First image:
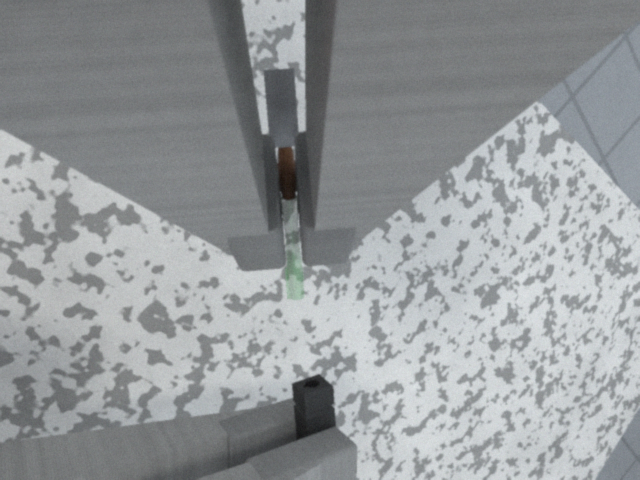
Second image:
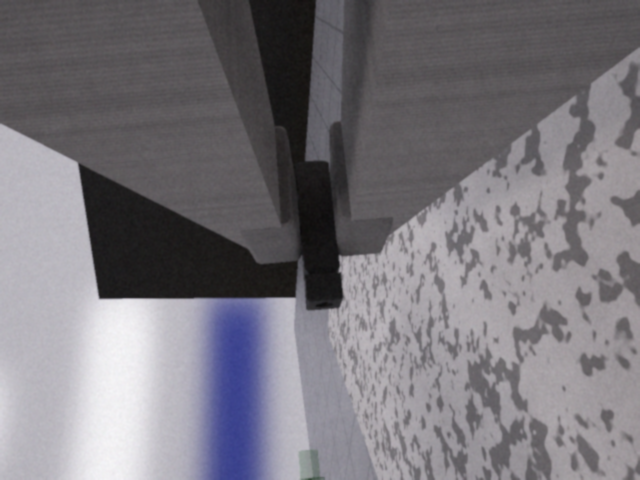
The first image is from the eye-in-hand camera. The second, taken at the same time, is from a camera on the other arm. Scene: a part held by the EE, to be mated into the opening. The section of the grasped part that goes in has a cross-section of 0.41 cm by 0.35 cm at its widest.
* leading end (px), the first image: (297, 297)
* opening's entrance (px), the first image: (312, 383)
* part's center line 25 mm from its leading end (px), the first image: (288, 194)
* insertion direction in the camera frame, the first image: [0.06, 0.97, 0.25]
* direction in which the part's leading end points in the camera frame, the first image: [0.06, 0.97, 0.25]
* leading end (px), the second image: (307, 450)
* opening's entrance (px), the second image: (324, 305)
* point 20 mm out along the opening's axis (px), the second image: (333, 403)
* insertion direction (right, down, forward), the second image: [-0.09, -0.92, 0.37]
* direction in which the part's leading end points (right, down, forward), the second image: [-0.09, -0.92, 0.37]
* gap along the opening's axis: 27.9 mm
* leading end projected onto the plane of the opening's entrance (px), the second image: (296, 301)
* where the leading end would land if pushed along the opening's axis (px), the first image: (305, 400)

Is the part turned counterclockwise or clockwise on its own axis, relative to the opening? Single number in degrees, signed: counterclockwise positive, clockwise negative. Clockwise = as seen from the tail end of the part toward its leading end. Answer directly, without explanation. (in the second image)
-25

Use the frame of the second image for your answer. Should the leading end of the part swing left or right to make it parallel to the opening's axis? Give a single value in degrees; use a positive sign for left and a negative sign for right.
0

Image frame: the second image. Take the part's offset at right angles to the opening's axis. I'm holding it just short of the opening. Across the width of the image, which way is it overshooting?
To the left.

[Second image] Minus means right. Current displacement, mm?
5.7 mm

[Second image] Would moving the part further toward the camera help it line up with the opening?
No

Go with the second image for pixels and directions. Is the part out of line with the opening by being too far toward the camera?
Yes
